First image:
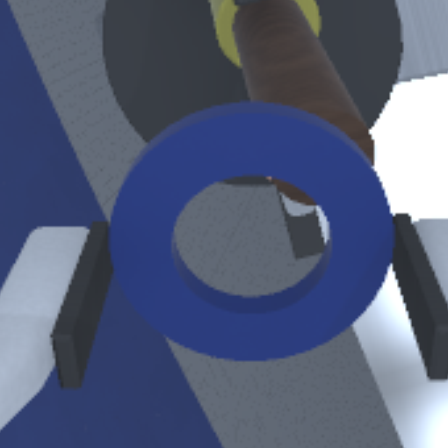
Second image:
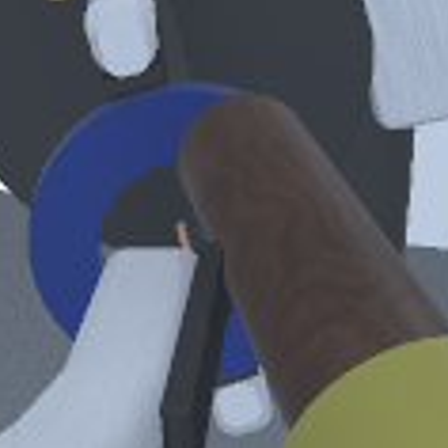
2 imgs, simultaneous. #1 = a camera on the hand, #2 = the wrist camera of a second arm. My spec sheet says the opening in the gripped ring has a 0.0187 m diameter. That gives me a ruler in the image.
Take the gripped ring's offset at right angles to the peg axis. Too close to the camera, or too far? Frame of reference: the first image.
Too far.
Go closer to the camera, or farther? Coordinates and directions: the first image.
Closer.
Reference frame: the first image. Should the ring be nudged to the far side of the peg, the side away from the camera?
No
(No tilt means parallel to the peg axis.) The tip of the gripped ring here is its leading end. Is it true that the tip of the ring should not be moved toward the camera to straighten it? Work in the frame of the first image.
No
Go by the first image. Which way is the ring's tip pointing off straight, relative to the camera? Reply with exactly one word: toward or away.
away
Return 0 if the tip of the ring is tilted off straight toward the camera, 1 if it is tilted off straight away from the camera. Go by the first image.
1
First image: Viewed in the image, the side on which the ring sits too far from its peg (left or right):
Left
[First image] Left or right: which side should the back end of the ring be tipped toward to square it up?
Right
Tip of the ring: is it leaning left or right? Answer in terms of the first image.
Right.
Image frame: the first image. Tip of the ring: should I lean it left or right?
Left.
